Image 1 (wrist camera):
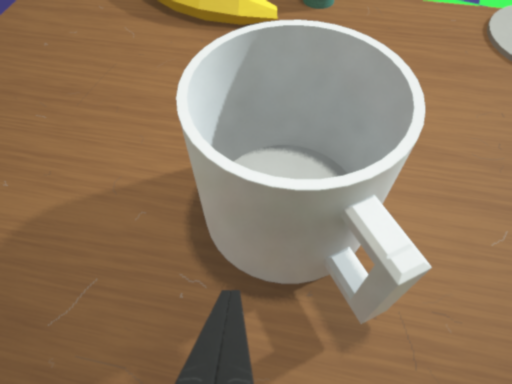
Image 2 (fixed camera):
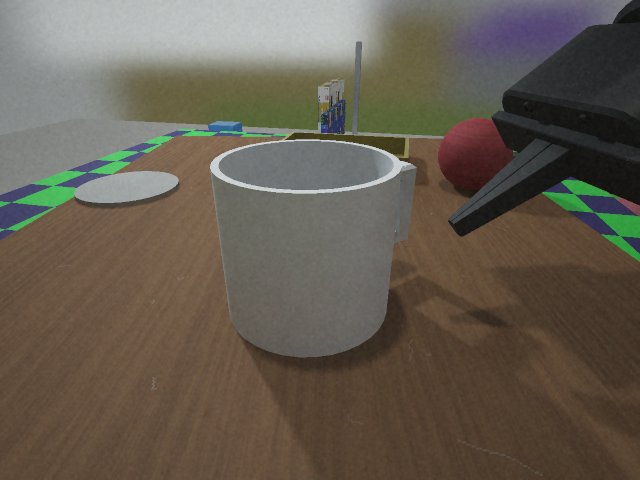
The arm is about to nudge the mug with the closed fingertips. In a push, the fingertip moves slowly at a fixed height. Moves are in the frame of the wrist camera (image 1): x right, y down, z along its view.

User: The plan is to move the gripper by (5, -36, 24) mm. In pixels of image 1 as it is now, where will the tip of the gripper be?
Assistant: (249, 189)

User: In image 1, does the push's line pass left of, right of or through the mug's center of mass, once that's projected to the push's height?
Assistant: Left of it

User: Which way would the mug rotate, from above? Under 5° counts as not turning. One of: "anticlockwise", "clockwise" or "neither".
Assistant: clockwise

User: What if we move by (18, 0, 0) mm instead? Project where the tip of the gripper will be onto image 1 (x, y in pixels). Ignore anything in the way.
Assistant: (286, 300)

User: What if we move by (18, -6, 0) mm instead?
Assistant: (288, 283)

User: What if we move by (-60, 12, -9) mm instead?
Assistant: (26, 349)

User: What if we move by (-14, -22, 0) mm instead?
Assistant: (187, 232)

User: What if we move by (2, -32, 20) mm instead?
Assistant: (240, 199)

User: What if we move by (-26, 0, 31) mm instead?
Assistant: (173, 277)

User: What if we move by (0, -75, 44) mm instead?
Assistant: (238, 102)

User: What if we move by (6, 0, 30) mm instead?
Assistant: (251, 278)
